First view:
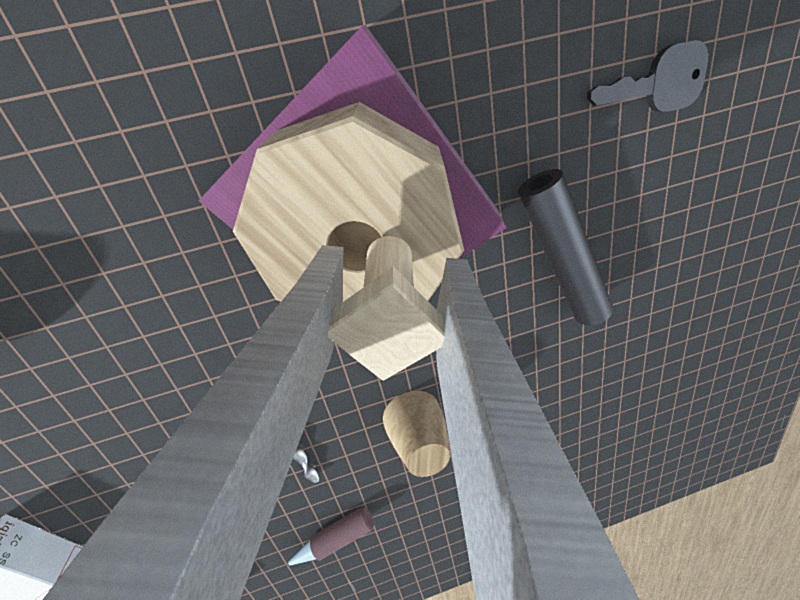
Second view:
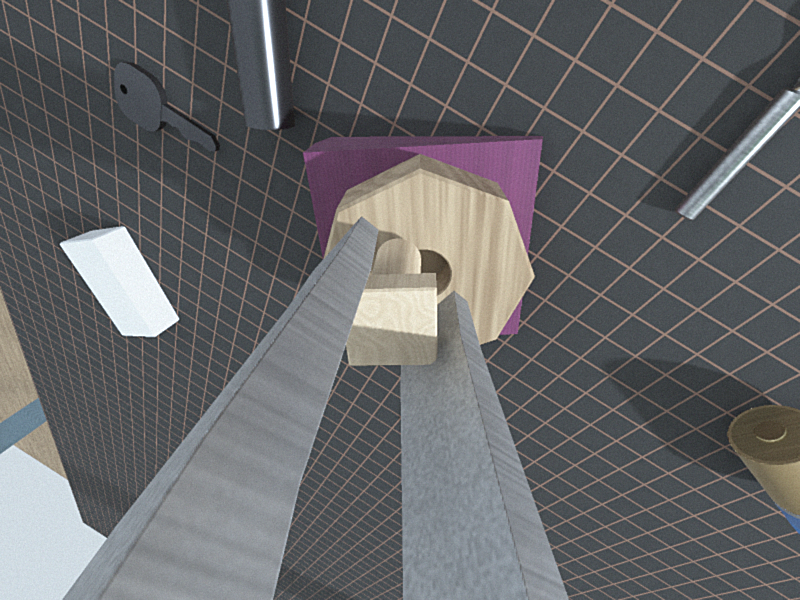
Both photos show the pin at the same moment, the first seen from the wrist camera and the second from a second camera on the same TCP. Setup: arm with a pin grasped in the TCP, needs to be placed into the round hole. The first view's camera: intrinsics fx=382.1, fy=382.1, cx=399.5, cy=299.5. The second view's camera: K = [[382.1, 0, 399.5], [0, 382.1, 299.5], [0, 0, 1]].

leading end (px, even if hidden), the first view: (389, 253)
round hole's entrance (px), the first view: (356, 247)
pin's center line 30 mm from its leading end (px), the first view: (388, 314)
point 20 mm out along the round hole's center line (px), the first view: (349, 284)
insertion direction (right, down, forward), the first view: [0.00, -0.60, 0.80]
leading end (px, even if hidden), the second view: (398, 257)
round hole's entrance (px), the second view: (423, 274)
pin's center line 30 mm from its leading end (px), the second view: (392, 310)
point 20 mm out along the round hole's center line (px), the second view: (423, 308)
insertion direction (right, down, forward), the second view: [0.05, -0.53, 0.84]
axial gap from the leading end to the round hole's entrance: 2 mm
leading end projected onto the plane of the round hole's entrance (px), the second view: (399, 254)
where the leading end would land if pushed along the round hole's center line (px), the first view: (389, 250)
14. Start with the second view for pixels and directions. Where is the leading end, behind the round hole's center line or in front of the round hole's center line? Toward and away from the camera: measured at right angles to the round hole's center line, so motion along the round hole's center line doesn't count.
in front
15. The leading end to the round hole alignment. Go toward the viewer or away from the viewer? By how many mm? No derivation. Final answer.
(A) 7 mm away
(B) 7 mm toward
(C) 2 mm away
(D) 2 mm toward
A
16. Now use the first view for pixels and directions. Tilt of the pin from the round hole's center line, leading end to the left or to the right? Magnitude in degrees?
0 degrees
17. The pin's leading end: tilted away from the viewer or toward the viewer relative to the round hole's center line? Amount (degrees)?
0 degrees
